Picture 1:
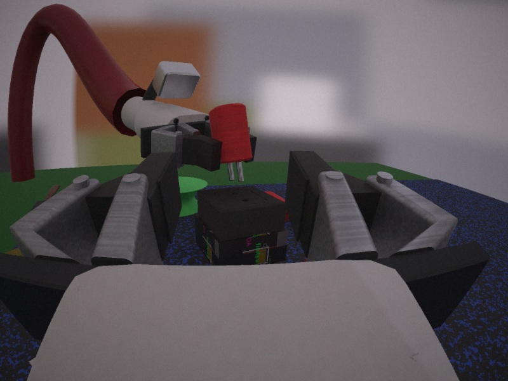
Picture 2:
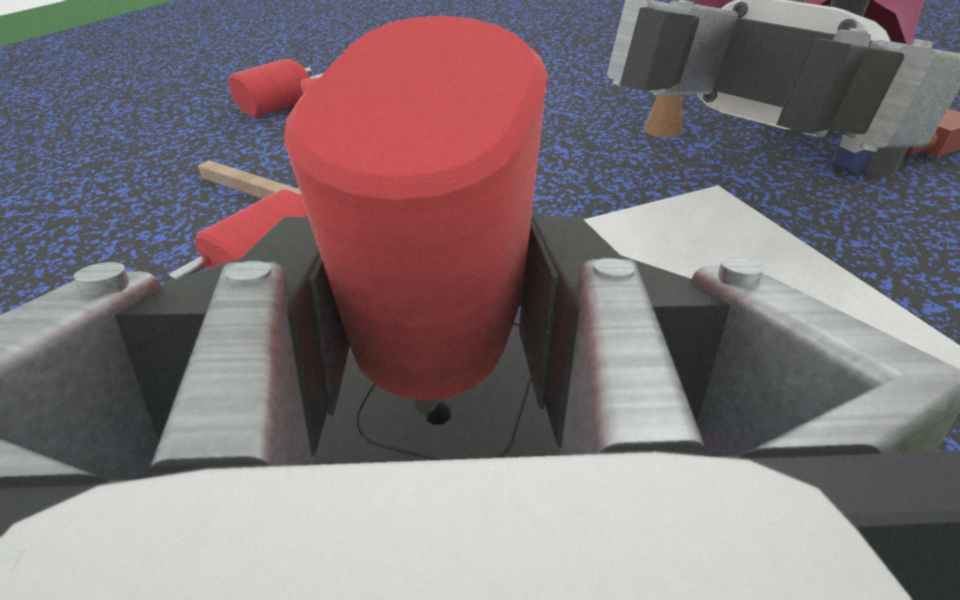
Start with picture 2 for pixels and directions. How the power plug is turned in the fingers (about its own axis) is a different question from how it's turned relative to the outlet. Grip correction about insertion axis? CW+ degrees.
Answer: -21.6°
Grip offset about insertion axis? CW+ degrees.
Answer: +21.6°
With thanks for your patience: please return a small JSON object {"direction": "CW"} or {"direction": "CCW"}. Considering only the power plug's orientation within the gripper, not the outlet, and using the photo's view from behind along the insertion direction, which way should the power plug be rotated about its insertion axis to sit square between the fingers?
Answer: {"direction": "CCW"}
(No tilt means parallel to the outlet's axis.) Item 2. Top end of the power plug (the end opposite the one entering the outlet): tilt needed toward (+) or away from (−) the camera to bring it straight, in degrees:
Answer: -11.4°
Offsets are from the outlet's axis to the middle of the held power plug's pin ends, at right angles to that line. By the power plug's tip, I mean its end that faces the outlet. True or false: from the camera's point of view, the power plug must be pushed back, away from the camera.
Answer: True
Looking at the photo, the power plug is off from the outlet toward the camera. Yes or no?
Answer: Yes
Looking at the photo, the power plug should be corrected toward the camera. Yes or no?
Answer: No
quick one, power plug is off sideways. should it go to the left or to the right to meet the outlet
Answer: to the right
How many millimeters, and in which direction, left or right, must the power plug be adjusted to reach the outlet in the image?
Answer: 2 mm, right
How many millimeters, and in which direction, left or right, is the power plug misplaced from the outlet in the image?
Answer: 2 mm, left
